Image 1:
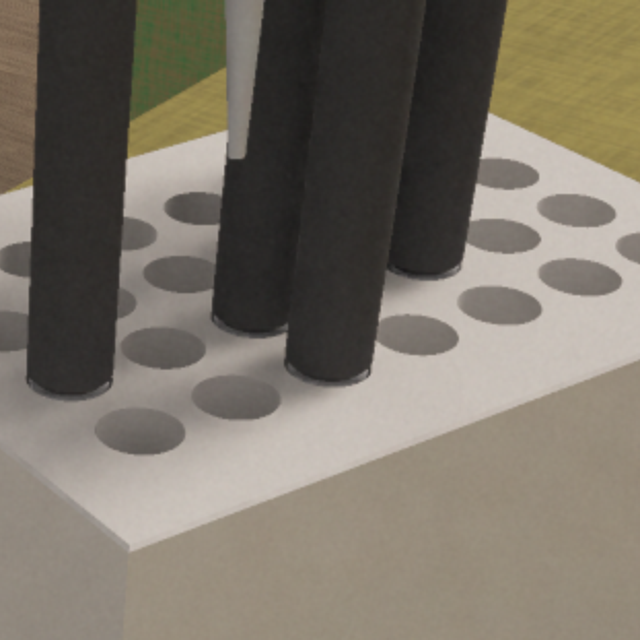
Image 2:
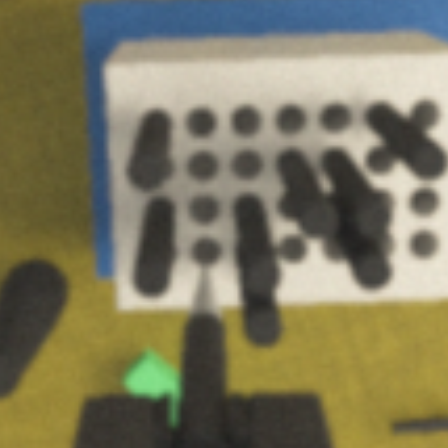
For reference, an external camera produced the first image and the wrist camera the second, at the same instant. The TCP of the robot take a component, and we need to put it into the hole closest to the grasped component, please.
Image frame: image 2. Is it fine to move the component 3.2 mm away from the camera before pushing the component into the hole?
No. Tilt the component's rear end 3° away from the camera, pivoting on its tip. Then make that move, and push it straight in.
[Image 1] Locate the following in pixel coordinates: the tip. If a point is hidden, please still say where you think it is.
(236, 155)
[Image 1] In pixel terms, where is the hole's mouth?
(235, 397)
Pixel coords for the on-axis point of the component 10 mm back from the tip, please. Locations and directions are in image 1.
(241, 52)
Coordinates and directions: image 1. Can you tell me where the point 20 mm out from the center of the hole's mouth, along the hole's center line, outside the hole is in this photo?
(255, 214)
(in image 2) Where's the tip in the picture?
(205, 266)
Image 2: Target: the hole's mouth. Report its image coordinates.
(205, 252)
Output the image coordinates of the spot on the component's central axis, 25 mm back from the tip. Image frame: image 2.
(205, 292)
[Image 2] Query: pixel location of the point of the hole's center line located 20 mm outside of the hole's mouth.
(206, 273)
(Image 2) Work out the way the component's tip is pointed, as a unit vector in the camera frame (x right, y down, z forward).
[0.01, -0.16, 0.99]
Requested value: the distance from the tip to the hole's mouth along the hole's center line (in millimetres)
24.8 mm
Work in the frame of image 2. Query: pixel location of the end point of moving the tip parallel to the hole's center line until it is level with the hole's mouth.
(204, 240)
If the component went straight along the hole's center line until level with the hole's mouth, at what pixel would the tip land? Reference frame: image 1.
(214, 384)
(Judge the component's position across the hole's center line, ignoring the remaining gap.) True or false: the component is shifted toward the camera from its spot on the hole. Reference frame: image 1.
False
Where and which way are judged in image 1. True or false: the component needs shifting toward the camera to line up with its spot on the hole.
True
